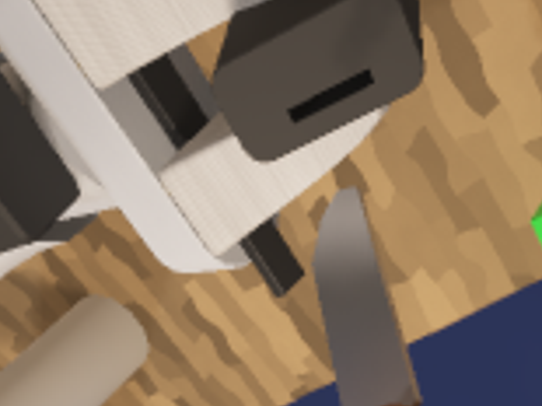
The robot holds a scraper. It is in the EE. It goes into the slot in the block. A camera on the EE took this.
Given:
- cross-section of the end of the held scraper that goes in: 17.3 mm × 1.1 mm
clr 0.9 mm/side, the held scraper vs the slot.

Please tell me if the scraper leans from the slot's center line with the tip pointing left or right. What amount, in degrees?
left, 10 deg

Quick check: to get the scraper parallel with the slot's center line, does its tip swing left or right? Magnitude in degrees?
right, 10 deg

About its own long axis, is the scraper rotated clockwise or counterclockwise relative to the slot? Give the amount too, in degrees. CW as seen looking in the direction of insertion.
counterclockwise, 33 deg

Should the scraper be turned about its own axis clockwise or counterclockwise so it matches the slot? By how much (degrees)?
clockwise, 33 deg

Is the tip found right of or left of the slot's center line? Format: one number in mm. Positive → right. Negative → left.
2

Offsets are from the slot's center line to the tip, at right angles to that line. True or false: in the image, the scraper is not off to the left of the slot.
True

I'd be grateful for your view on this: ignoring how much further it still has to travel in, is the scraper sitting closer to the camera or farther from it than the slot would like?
farther

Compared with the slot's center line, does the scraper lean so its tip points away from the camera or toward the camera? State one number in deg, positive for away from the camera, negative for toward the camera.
-3

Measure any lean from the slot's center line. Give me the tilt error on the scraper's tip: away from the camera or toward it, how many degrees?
Toward the camera, 3°

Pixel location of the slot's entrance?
(330, 96)

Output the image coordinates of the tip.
(330, 205)

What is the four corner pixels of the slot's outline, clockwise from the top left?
(286, 110), (368, 68), (375, 82), (293, 124)

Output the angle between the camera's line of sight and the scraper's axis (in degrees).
29 deg

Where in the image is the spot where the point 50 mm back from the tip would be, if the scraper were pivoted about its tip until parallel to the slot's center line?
(319, 351)

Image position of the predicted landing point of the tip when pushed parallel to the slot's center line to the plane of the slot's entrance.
(335, 141)
